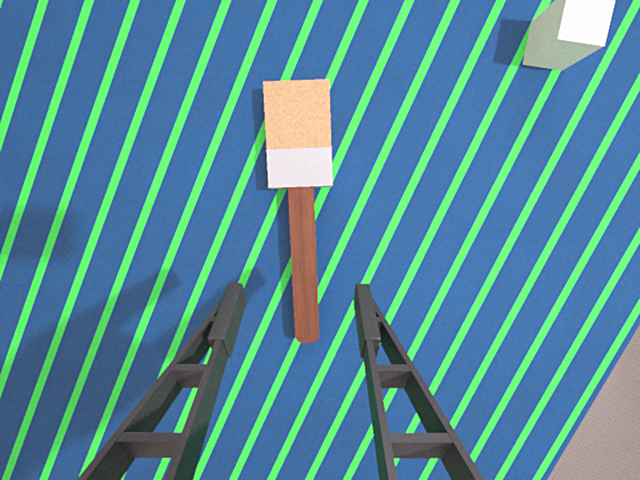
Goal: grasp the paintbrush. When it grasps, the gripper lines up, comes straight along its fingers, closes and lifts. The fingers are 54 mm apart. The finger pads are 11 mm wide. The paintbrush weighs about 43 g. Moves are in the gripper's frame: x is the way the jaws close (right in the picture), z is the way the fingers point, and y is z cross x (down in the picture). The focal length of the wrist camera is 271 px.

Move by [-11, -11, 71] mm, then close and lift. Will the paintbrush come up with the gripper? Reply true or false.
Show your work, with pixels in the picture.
Open fingertips: [250, 204] and [329, 204]
Their height above the table: 19 mm
Way in: clear.
Between the pads: nothing. They close 5 mm short of it.
Answer: false

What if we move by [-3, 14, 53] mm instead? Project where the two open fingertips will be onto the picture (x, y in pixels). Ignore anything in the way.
[260, 249] and [340, 249]

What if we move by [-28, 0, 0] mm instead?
[188, 292] and [297, 293]
